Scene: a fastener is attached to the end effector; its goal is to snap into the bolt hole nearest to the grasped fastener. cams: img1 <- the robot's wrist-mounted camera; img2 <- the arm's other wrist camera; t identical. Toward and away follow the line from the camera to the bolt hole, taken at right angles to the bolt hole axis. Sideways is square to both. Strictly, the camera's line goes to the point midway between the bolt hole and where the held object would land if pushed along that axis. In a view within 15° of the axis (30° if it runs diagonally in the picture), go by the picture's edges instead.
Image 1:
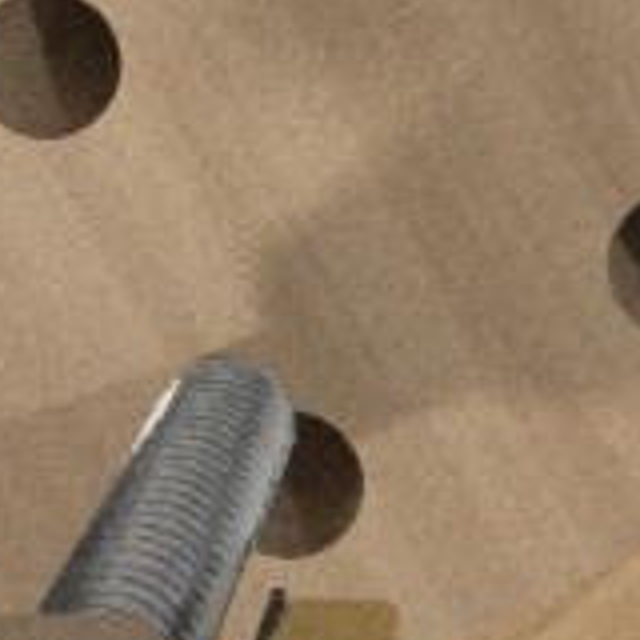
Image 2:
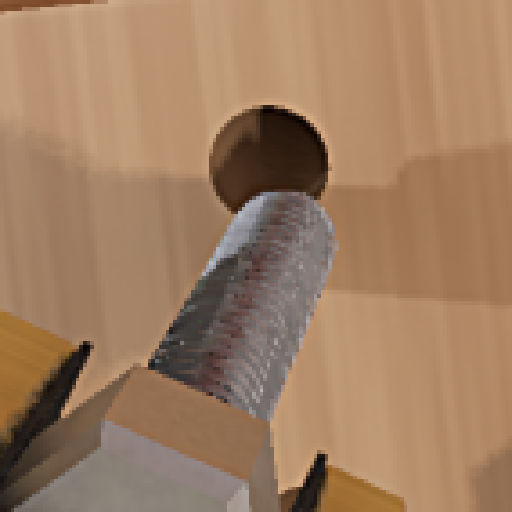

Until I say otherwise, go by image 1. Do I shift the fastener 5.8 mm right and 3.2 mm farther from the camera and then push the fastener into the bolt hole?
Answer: Yes. It's already straight, so go ahead.
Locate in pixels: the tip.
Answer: x=227, y=422
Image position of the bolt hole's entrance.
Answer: x=288, y=484
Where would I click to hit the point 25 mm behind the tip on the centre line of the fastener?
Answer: x=146, y=590
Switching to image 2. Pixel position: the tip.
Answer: x=283, y=241
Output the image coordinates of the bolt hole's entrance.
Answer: x=269, y=165
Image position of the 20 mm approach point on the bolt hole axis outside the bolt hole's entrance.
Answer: x=219, y=249
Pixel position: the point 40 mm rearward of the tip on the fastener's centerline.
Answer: x=167, y=477
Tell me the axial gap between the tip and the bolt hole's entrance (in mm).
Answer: 1.6 mm
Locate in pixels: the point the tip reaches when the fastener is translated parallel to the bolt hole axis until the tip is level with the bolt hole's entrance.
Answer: x=287, y=235
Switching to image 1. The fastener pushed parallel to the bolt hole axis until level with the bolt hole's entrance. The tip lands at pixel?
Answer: x=232, y=414
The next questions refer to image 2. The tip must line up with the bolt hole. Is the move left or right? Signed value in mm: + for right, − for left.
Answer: -4.5
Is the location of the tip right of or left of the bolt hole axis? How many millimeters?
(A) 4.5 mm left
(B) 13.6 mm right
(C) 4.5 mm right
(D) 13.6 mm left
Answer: C
